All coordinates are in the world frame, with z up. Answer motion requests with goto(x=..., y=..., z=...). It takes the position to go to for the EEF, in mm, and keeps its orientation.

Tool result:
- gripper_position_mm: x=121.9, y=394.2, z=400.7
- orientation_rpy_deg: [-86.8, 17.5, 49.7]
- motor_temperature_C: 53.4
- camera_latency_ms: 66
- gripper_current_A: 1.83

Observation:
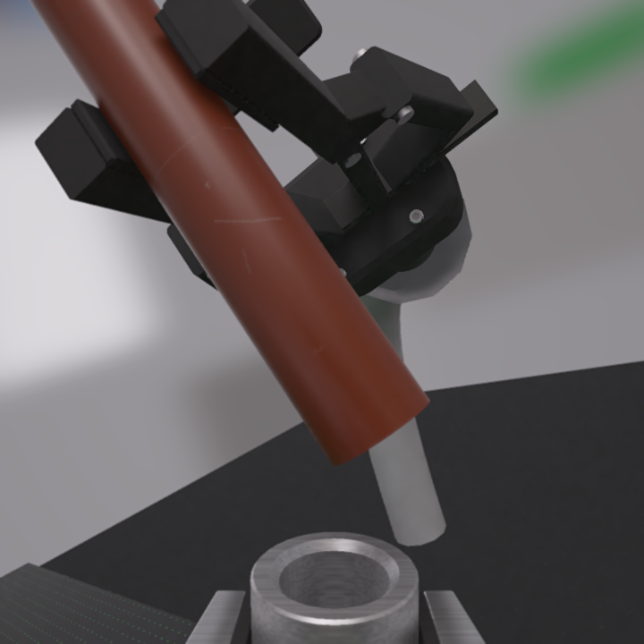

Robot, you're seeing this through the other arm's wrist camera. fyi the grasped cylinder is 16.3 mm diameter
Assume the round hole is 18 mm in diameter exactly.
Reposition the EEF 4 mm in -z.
goto(x=121.9, y=394.2, z=396.7)
